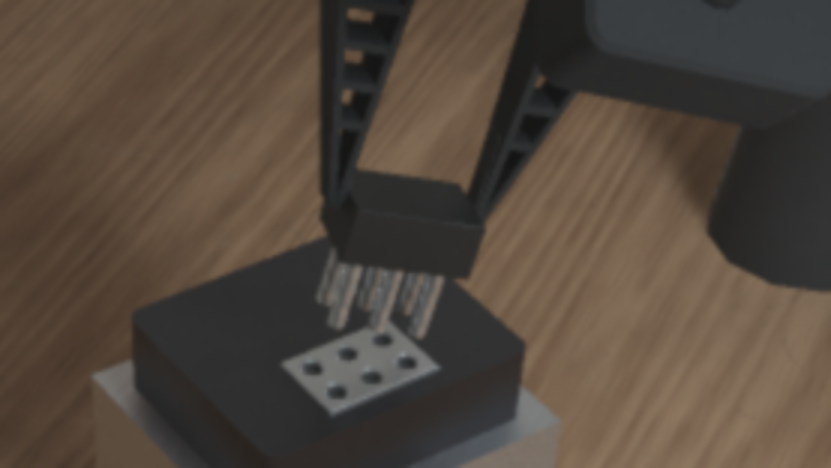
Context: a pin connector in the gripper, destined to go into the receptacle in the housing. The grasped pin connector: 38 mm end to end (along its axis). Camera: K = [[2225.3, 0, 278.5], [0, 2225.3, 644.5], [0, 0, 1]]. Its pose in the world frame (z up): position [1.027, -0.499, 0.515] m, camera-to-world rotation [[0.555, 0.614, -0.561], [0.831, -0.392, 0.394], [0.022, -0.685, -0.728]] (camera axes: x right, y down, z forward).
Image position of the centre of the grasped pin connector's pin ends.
(370, 317)
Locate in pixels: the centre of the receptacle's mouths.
(359, 364)
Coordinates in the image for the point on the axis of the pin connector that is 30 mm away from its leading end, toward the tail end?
(402, 221)
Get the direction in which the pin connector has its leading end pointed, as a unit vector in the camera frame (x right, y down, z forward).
[-0.26, 0.77, 0.58]
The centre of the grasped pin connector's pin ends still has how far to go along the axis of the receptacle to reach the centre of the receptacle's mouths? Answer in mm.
15.0 mm
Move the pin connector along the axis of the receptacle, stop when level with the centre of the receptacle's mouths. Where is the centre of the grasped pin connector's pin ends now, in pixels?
(367, 359)
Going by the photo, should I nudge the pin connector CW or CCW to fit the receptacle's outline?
Nudge it 21° CCW.
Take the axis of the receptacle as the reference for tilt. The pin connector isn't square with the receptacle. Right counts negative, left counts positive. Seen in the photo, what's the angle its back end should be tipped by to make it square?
13°
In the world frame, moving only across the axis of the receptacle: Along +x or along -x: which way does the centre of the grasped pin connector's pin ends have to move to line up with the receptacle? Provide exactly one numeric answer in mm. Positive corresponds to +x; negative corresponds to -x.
0.6
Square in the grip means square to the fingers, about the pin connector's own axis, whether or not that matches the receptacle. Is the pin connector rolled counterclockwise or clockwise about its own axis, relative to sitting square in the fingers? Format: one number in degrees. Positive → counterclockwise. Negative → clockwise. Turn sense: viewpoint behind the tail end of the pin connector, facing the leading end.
-3
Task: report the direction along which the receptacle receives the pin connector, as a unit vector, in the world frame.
[0.00, 0.00, -1.00]
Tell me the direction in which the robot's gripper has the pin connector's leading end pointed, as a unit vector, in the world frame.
[0.00, -0.29, -0.96]
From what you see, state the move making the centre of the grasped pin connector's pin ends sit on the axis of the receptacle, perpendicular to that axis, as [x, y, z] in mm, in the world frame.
[0.6, -3.1, 0.0]
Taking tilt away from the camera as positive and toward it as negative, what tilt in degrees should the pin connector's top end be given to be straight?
-11°
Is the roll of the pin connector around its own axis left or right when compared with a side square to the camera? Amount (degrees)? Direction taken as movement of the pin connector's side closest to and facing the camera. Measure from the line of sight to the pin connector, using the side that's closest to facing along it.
Right, 24 degrees
